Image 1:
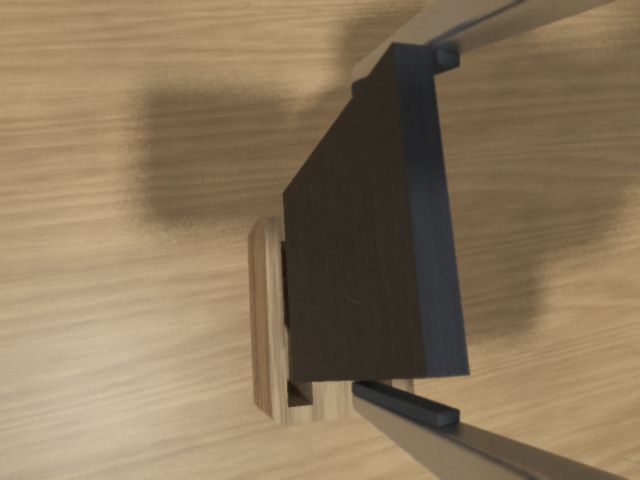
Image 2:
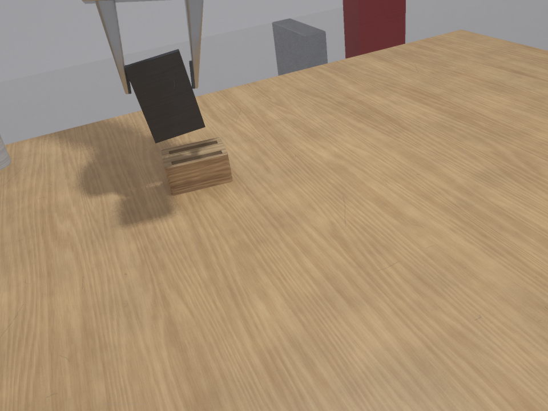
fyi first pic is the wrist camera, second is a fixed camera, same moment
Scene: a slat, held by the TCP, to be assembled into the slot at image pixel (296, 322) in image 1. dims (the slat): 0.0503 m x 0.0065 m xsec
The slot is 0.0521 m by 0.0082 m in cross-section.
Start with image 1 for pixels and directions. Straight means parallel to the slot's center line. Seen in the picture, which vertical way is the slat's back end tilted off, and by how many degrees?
Up, 7°
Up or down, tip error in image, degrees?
Down 7°
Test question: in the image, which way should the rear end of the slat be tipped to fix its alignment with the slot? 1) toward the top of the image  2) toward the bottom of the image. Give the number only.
2
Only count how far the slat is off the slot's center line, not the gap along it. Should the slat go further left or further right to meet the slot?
right
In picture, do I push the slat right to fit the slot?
Yes
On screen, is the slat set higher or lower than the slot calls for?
higher
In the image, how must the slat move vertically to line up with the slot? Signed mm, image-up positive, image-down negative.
-10 mm
